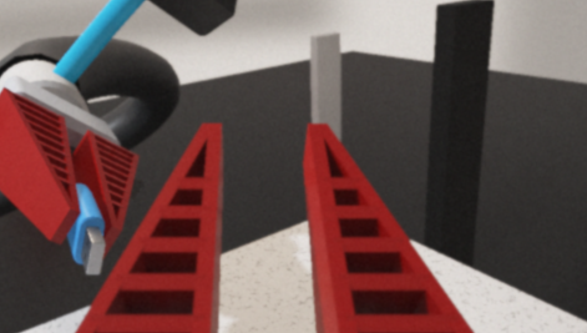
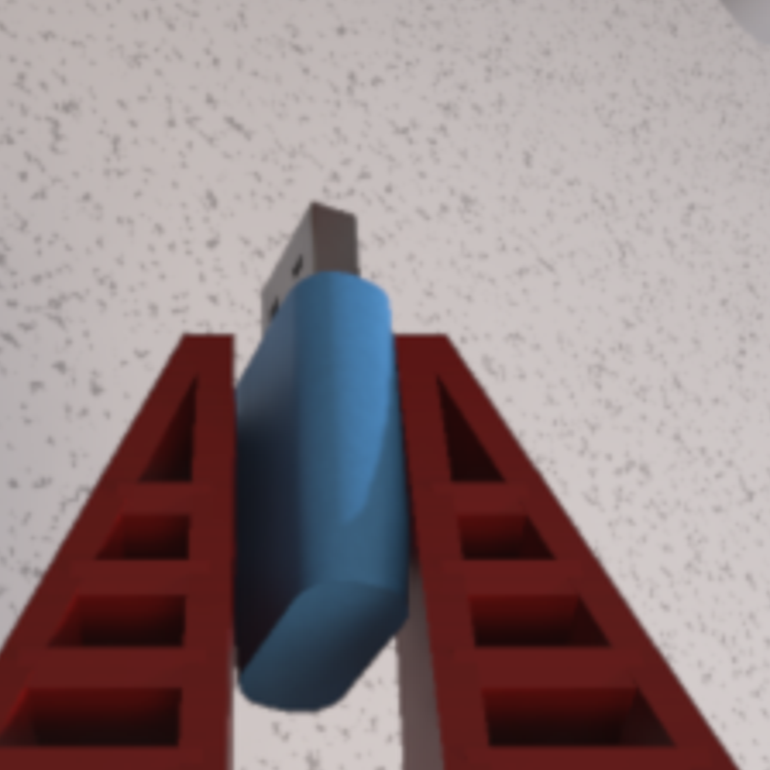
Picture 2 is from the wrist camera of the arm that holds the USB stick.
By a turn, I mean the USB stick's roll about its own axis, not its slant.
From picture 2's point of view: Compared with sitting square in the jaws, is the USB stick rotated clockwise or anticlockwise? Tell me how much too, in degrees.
22 degrees clockwise
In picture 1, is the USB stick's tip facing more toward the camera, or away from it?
Toward
